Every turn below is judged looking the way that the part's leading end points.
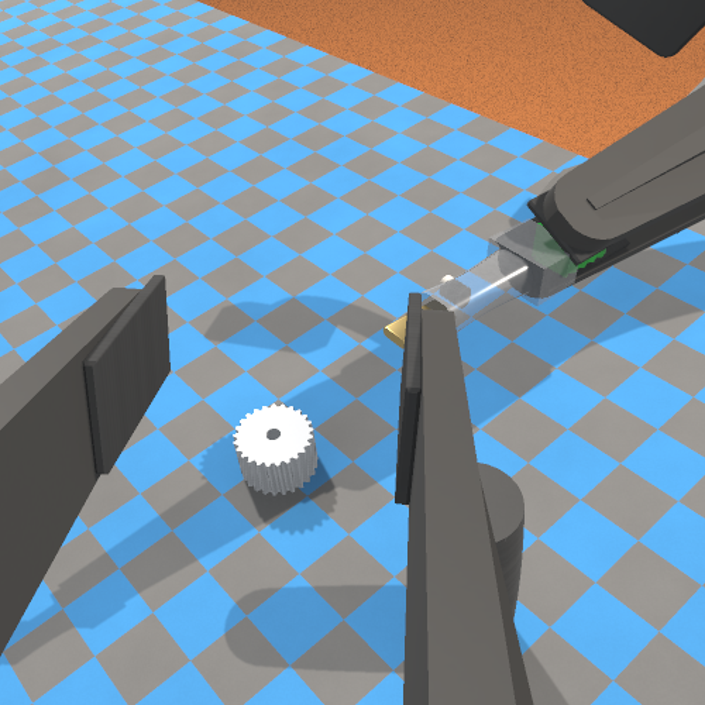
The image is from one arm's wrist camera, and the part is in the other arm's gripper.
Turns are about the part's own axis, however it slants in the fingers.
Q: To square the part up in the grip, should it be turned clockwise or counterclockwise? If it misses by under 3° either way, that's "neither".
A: counterclockwise
